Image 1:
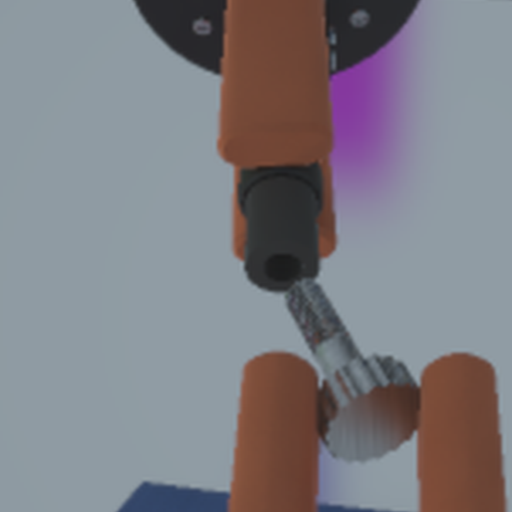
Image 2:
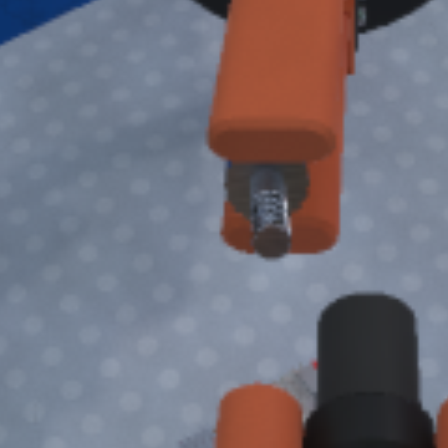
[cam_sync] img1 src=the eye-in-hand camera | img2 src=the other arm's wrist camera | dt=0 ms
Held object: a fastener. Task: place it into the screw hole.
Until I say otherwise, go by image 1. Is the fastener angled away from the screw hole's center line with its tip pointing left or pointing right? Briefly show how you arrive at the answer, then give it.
Tip at [303, 294]
20 mm back along its center line: [355, 386]
If it were straight, that would be at [307, 405]
The difference has a component of 47.5 px right
At about 7.49 px/mm, that's 47.5 / 7.49 = 6.3 mm
Its tail end leans asin(6.3 / 20) = 18° that way, so its tip points left
Answer: left
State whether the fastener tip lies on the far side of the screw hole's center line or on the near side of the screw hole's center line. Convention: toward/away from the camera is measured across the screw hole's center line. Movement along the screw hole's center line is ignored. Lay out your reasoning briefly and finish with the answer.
Image 1: tip at [303, 294], screw hole at [282, 267]
Image 2: tip at [272, 243], screw hole at [367, 325]
Let g be the gap along the axis, d the offset away from image 1's camera, and s the offset to the right in image 1
s ≈ 3.1 mm
In image 1 it looks 4.0 mm out along the axis: 0.72 g + 0.69 d - 0.01 s = 4.0
In image 2 it looks -13.8 mm across the axis (right is positive): 1.0 d + 0.02 s = -13.8
Solving: g = 18.9 mm, d = -13.9 mm
Answer: near side
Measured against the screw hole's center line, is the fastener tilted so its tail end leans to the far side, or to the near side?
near side
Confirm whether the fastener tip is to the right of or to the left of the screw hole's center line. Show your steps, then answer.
Tip at [303, 294], screw hole at [282, 267]
Gap along the axis ≈ 18.9 mm
Pushed straight in, it lands at [299, 207]
Its miss has a component of 18.8 px right
Scale that way ≈ 6.02 px/mm
Offset = 18.8 / 6.02 = 3.1 mm
Answer: right
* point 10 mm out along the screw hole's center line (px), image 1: [283, 311]
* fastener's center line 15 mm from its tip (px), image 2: [268, 201]
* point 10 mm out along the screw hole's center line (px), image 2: [366, 269]
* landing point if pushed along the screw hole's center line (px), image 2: [265, 343]
